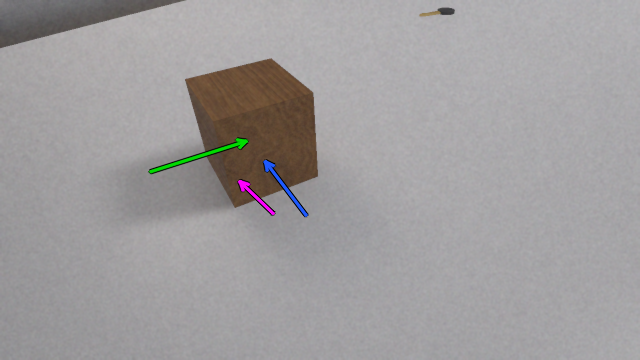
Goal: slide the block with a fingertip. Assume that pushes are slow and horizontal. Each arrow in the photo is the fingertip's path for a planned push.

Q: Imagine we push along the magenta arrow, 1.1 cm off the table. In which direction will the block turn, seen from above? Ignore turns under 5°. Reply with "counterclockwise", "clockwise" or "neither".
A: clockwise
